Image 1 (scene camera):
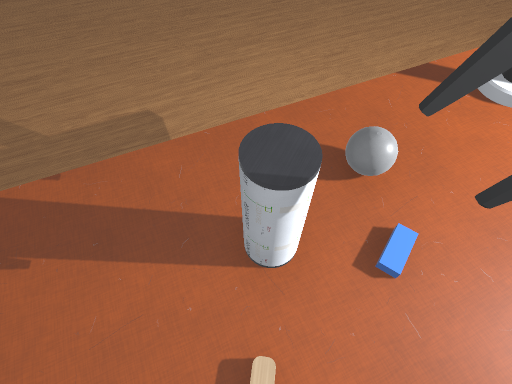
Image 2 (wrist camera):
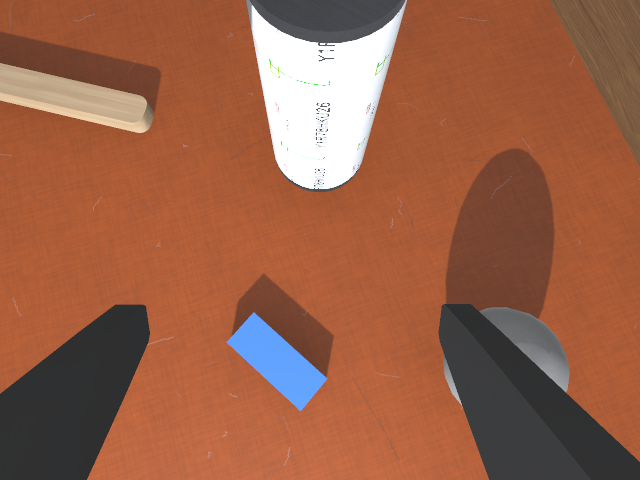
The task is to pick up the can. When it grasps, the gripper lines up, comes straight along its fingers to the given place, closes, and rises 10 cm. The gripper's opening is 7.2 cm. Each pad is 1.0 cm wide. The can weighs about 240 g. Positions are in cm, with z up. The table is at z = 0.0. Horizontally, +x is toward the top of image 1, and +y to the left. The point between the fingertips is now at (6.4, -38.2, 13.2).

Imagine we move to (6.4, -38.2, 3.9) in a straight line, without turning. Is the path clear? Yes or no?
Yes
